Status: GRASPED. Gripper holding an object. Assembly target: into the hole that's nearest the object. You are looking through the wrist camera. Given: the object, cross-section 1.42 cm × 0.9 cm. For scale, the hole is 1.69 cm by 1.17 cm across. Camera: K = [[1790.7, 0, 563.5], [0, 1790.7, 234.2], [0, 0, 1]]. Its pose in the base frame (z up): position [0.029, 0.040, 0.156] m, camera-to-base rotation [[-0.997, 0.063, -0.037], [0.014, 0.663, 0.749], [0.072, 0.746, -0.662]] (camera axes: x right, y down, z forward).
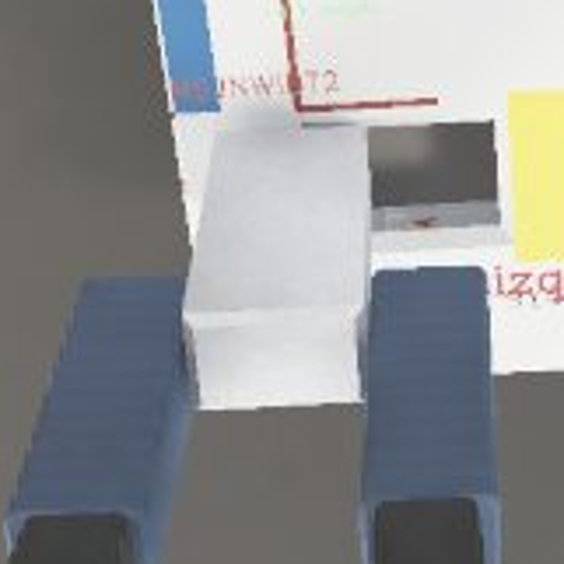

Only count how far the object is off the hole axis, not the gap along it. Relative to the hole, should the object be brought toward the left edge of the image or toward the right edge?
It should be brought toward the right edge.

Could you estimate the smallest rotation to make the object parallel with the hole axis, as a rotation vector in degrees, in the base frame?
[-2, 2, 1]

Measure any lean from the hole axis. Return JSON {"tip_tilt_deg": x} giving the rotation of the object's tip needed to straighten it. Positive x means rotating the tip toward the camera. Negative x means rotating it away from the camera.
{"tip_tilt_deg": 1.8}

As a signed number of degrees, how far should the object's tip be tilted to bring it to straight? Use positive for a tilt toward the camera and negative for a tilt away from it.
+1.8°

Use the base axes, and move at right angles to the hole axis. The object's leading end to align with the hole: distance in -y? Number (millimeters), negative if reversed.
-3

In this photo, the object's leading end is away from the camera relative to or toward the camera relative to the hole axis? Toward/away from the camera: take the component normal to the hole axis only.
Toward

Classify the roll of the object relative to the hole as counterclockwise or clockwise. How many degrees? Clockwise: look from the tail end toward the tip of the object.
1.8° clockwise

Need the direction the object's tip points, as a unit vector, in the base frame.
[0.03, 0.35, -0.94]

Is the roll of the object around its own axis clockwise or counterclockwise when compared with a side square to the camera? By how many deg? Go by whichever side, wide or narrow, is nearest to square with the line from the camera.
8.7° counterclockwise
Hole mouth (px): [411, 185]
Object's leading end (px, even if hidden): [294, 167]
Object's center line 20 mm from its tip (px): [285, 268]
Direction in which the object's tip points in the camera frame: [-0.09, -0.47, 0.88]
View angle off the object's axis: 25.8°

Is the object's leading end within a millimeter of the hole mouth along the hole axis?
Yes
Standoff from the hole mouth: 0 mm
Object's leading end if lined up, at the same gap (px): [411, 187]
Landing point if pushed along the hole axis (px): [295, 165]
